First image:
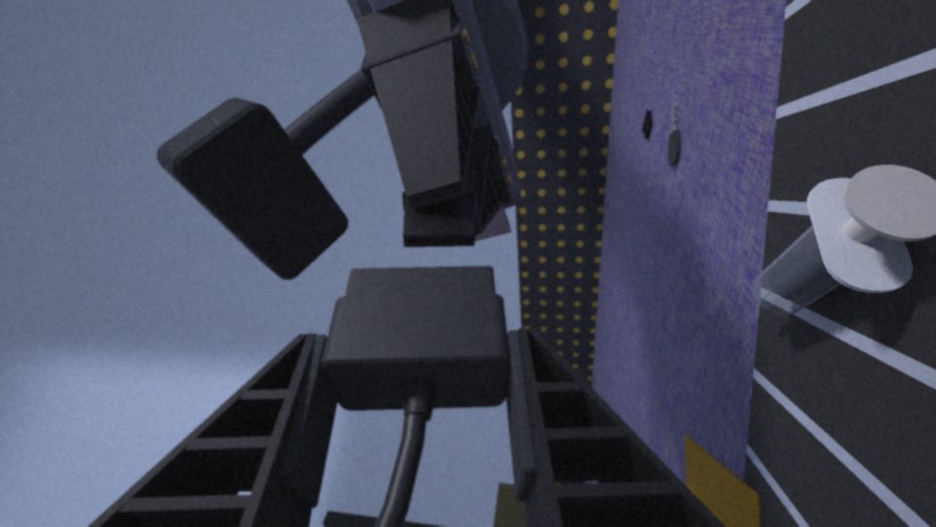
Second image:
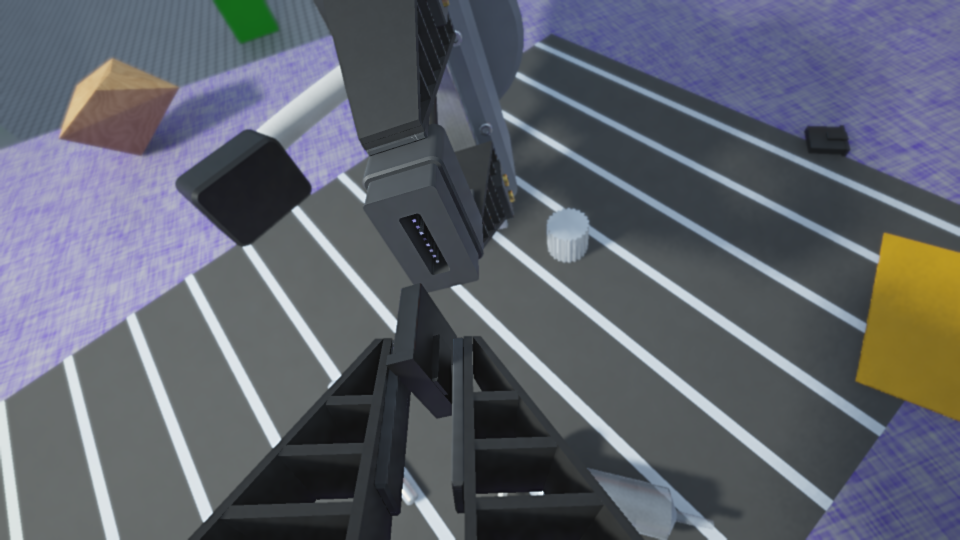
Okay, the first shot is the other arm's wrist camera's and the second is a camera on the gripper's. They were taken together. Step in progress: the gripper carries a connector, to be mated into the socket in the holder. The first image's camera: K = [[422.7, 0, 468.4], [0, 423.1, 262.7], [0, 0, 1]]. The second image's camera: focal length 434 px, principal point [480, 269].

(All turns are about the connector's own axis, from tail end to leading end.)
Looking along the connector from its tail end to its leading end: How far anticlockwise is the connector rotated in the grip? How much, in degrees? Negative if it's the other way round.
+20
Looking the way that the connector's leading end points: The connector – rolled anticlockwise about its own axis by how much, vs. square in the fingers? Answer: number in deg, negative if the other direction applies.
+20
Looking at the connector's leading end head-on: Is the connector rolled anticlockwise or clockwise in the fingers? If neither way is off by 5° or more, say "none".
Clockwise
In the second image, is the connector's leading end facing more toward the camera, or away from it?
Away
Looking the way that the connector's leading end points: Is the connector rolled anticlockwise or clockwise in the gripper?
Anticlockwise
